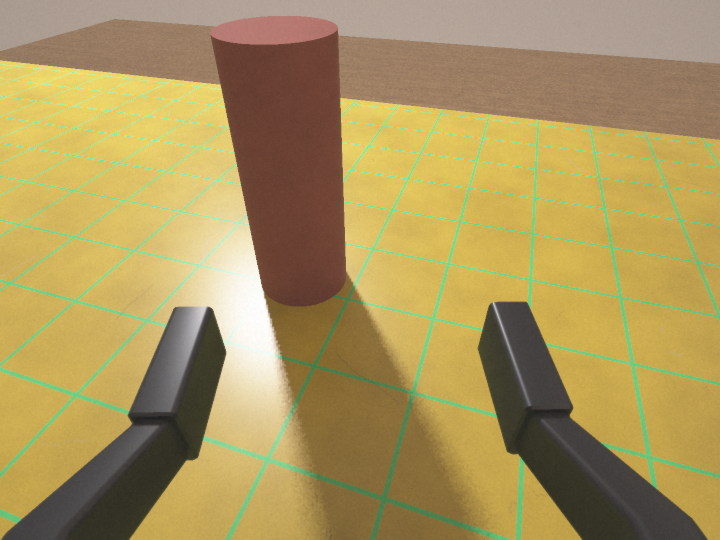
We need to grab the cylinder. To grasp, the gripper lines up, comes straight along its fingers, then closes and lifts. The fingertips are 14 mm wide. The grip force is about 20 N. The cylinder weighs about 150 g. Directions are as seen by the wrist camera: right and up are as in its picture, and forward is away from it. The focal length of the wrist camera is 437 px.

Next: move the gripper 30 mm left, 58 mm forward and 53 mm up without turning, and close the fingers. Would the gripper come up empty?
Yes

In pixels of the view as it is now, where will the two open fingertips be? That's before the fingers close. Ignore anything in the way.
(190, 165) and (358, 163)

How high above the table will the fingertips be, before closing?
73 mm
